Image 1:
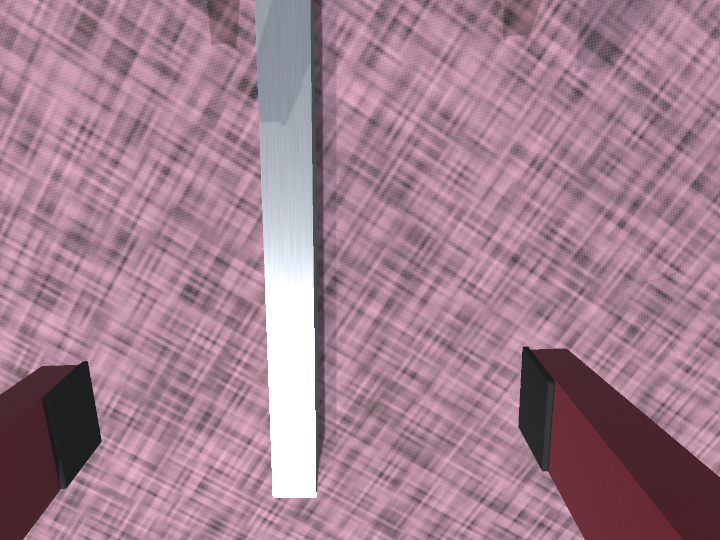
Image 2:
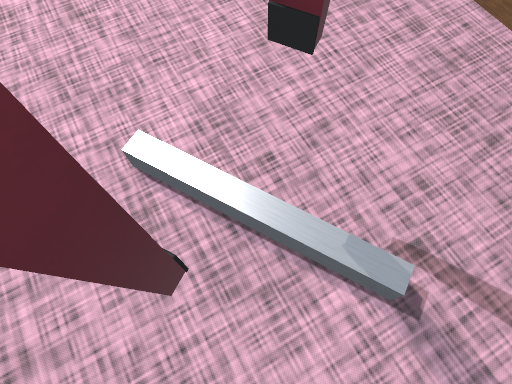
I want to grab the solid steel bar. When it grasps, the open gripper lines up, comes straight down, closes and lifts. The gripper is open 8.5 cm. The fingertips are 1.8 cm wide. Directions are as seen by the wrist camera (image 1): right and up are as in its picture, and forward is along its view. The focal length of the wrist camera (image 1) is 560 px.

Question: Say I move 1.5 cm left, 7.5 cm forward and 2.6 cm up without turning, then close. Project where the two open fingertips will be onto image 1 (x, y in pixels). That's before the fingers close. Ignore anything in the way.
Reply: [157, 270] and [412, 262]

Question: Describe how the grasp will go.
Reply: The fingers miss it, and close on air.
